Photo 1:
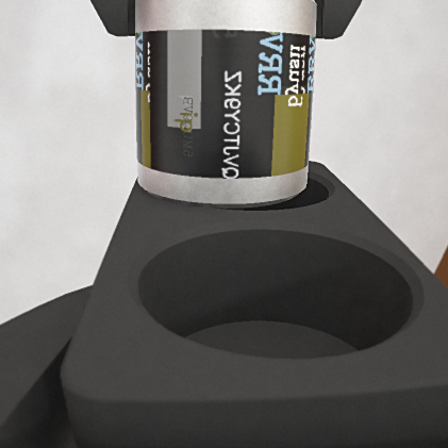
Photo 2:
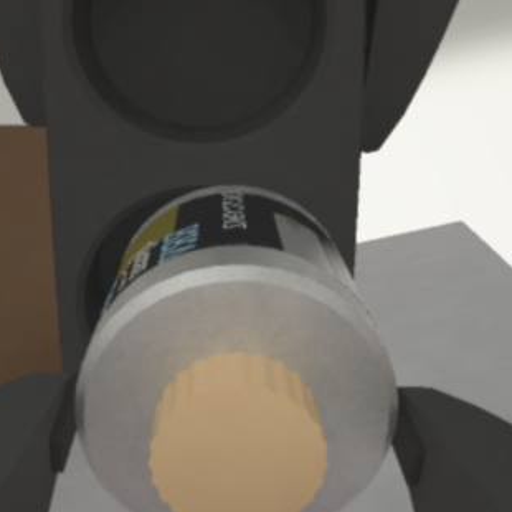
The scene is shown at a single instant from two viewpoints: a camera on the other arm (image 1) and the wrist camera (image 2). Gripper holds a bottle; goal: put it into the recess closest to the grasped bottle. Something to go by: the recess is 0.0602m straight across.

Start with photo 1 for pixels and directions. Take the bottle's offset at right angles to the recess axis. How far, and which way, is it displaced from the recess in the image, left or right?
7.8 mm left
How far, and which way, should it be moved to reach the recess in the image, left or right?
7.8 mm right
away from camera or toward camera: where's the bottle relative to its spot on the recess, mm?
toward camera, 4.2 mm
